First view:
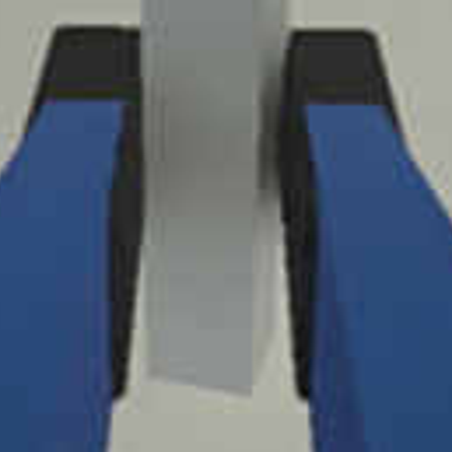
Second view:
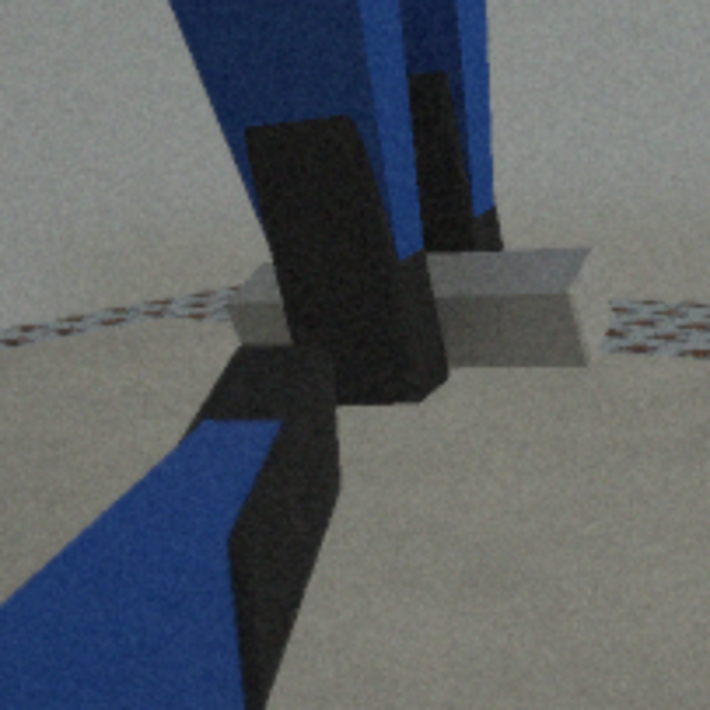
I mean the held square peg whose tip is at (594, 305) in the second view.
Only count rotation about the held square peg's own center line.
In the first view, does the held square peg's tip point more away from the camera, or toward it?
away

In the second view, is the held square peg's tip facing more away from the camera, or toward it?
toward

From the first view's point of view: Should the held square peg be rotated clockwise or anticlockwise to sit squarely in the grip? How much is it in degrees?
16 degrees anticlockwise

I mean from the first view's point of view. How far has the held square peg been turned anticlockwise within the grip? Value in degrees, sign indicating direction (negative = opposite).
-16

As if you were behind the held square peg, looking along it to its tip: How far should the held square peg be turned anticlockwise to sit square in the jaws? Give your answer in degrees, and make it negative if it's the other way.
16
